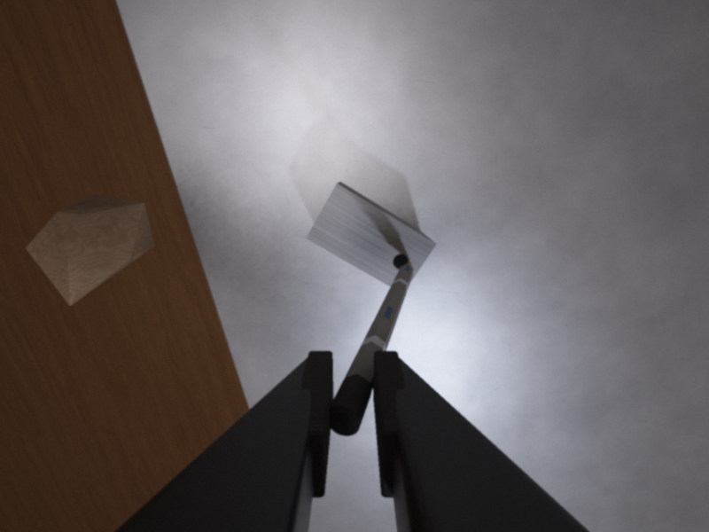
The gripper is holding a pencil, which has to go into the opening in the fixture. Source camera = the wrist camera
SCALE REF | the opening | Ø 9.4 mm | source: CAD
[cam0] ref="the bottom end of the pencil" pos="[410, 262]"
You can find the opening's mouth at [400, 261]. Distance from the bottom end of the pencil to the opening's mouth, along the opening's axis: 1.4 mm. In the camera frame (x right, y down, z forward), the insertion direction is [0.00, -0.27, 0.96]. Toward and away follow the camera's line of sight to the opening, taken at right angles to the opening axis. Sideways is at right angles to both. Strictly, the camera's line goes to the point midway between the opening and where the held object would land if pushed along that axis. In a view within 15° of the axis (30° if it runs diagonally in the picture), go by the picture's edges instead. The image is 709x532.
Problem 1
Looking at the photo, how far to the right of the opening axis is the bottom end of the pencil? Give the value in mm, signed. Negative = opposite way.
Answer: +4.8

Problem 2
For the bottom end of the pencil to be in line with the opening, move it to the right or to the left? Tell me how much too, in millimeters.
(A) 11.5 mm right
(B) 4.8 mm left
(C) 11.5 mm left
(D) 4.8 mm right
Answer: B

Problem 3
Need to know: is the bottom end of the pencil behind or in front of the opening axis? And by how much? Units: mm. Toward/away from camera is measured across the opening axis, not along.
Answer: behind, 3.2 mm

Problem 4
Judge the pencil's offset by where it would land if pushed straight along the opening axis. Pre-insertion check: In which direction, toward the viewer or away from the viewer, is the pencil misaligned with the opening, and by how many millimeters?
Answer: Away from the viewer, 3.2 mm

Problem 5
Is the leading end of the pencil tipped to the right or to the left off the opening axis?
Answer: right

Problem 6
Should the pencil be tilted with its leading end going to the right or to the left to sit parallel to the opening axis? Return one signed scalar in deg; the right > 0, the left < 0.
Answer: -14

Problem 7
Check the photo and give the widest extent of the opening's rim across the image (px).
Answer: 15 px

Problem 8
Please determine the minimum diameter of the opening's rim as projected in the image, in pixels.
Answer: 14 px

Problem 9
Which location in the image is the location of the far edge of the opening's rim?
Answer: [404, 267]

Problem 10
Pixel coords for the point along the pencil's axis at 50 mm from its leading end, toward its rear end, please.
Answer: [398, 289]

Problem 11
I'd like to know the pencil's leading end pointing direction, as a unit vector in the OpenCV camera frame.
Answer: [0.27, -0.28, 0.92]

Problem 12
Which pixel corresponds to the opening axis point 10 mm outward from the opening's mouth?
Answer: [403, 265]

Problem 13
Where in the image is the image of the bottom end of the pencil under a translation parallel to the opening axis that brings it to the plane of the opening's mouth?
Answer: [410, 262]

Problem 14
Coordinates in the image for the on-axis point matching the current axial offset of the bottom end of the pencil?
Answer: [401, 262]
